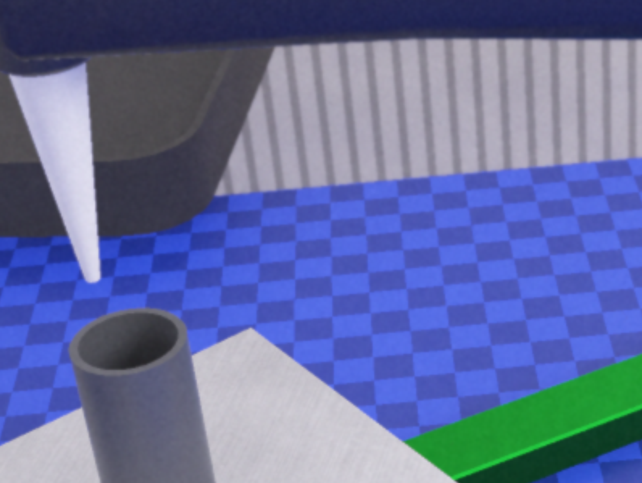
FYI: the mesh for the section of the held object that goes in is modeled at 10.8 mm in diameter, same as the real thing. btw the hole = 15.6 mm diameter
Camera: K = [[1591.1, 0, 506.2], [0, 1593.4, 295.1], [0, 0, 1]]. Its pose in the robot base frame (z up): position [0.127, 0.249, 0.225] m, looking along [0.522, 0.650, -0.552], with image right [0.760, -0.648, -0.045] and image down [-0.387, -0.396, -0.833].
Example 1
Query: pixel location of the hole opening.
(128, 340)
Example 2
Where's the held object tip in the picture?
(92, 278)
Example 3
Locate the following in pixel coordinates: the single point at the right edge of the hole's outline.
(178, 330)
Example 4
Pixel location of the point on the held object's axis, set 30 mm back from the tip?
(54, 101)
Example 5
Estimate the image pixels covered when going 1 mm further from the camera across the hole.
3.5
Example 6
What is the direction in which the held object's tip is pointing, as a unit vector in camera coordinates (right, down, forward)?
[0.03, 0.82, 0.57]
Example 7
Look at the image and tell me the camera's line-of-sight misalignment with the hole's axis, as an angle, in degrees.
57°
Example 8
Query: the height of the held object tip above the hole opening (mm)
12 mm
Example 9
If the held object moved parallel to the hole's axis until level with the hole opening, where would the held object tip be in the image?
(107, 344)
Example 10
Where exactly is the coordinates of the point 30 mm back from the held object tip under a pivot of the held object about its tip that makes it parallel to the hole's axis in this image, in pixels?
(52, 99)
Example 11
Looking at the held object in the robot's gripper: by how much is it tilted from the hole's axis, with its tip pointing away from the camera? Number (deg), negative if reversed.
1
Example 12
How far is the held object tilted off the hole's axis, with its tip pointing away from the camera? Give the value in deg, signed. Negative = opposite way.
1
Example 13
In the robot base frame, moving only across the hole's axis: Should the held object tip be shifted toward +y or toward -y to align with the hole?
-y
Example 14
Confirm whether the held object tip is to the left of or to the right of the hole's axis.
Left
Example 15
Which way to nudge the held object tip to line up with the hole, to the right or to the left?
Right
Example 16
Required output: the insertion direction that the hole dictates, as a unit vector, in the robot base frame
[0.00, 0.00, -1.00]
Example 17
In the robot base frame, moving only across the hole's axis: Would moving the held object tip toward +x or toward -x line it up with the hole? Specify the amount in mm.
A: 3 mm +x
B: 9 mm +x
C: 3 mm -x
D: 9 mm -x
A
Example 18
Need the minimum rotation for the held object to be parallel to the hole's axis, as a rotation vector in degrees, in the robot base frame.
[-1, 0, 0]
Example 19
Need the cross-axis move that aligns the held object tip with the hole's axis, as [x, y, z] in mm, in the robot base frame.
[2.9, -1.3, 0.0]
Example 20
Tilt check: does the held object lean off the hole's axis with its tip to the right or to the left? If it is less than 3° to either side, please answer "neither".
neither
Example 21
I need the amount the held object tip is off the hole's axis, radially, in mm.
3 mm
